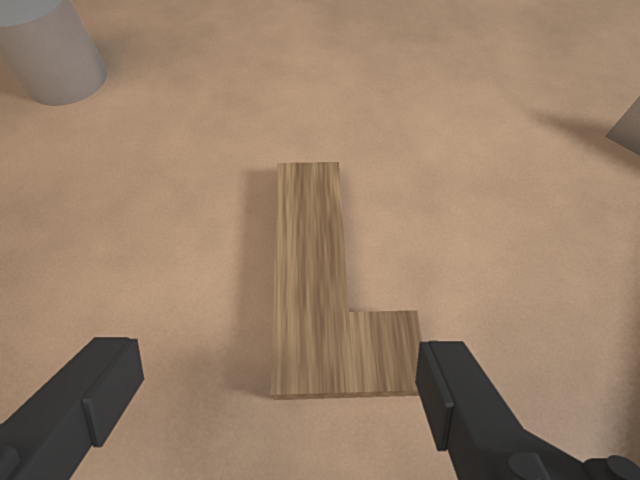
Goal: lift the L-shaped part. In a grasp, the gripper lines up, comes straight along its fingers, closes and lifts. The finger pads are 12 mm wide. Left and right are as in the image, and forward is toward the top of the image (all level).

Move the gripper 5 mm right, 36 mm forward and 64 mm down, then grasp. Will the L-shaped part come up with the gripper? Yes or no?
No
